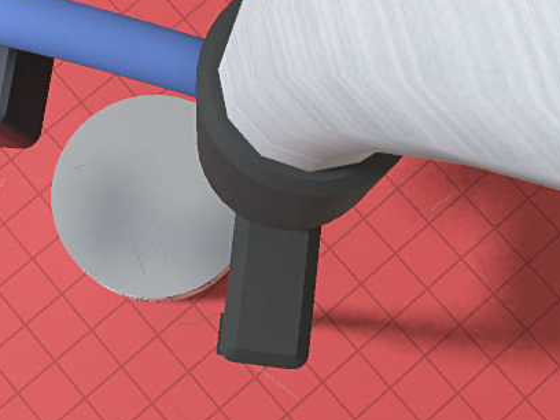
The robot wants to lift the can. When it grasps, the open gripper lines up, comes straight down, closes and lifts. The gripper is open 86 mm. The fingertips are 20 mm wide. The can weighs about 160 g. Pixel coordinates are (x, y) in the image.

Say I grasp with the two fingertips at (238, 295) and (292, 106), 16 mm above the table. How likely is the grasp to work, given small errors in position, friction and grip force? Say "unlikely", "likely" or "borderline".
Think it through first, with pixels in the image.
Way in: clear.
The fingers overlap it by 19 mm from their tips.
They only catch its edge, so the first finger pushes it aside.
Answer: unlikely
